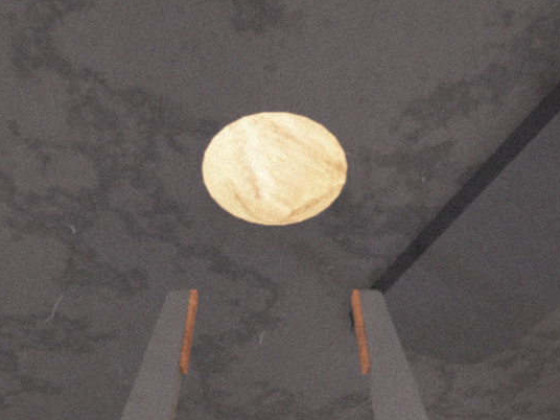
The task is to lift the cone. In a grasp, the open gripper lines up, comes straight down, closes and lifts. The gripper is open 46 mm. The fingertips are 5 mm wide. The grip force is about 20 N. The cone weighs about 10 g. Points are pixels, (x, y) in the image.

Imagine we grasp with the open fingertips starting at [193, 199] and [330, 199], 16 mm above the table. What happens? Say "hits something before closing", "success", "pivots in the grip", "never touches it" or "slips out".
slips out
